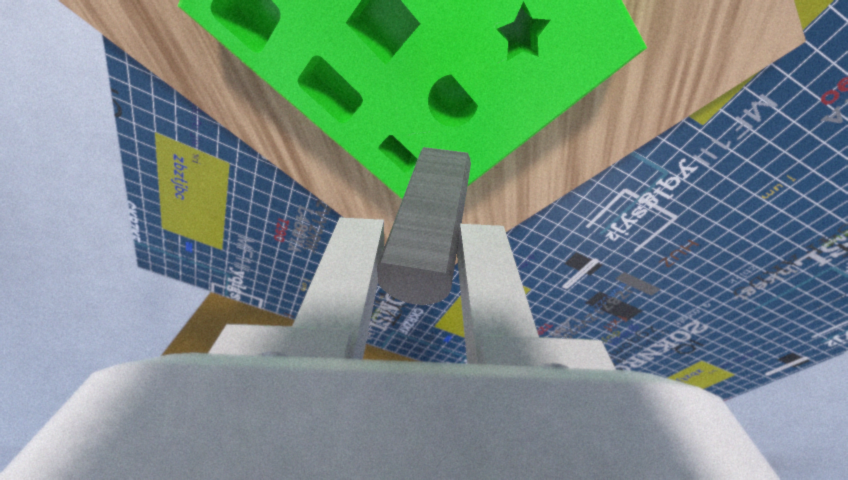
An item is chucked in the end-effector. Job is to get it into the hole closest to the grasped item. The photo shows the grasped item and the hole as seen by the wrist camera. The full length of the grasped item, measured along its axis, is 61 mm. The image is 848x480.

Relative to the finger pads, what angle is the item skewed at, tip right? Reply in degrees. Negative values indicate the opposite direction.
+8.9
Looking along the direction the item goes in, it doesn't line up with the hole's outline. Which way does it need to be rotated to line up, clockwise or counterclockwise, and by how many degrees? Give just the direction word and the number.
clockwise 42.1
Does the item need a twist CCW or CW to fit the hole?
It needs a 42.1° twist CW.
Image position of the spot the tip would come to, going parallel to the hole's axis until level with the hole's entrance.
(448, 124)
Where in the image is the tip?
(444, 163)
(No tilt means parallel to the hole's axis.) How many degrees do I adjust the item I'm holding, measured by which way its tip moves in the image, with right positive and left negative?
-5.0°
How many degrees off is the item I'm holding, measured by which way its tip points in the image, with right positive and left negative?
5.0°
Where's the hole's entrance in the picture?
(453, 101)
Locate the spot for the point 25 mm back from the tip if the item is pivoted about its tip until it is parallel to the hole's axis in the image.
(440, 196)
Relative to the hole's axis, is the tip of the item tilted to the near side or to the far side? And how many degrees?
5.5 degrees to the near side
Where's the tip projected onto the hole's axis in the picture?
(450, 136)
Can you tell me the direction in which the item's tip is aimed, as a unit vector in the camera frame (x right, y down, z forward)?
[0.17, -0.69, 0.70]
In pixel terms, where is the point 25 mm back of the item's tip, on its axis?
(434, 201)
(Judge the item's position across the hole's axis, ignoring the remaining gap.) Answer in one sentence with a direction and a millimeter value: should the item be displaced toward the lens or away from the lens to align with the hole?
It should be displaced 11 mm toward the lens.
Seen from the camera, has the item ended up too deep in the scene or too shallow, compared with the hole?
Too deep
